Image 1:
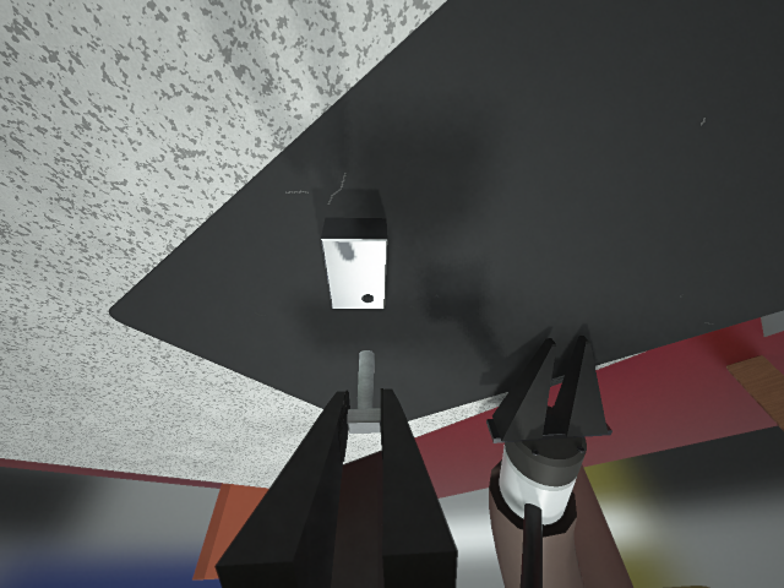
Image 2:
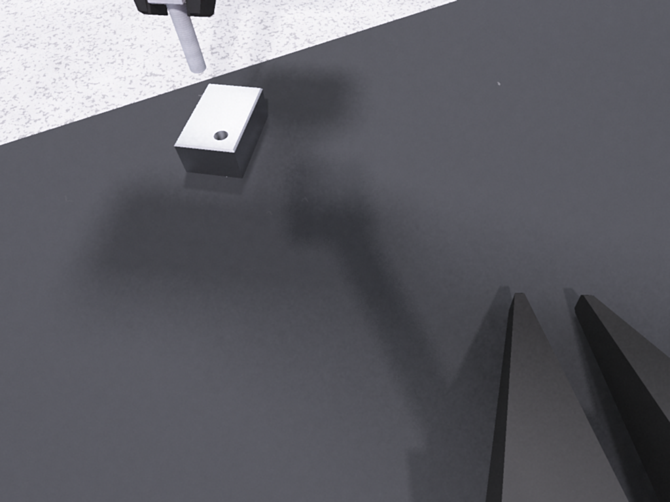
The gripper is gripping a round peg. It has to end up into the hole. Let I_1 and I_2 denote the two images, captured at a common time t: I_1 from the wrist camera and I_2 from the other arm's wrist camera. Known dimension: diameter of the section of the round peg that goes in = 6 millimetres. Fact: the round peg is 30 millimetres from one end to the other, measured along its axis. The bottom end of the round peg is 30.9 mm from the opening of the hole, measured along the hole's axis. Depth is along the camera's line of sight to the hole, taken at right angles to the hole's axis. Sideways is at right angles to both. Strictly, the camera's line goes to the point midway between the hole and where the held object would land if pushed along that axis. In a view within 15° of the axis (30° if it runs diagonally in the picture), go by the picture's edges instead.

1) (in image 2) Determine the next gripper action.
It's lined up and straight, so push it straight in.
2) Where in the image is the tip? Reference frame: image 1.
[366, 353]
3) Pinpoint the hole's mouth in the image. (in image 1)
[367, 298]
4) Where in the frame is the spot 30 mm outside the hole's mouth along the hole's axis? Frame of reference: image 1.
[366, 351]
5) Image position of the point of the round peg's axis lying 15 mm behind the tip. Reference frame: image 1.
[365, 387]
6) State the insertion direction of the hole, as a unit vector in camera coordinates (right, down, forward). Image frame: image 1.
[-0.04, -0.73, 0.69]
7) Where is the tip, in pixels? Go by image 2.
[198, 69]
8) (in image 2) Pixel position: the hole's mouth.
[220, 135]
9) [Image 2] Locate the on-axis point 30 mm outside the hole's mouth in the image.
[199, 71]
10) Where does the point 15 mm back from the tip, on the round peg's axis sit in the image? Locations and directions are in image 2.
[184, 28]
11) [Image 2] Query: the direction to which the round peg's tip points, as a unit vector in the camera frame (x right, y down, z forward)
[0.04, 0.55, 0.83]
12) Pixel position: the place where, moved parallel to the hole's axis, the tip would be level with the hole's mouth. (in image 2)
[220, 135]
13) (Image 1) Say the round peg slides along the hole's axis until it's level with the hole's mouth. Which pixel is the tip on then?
[367, 298]
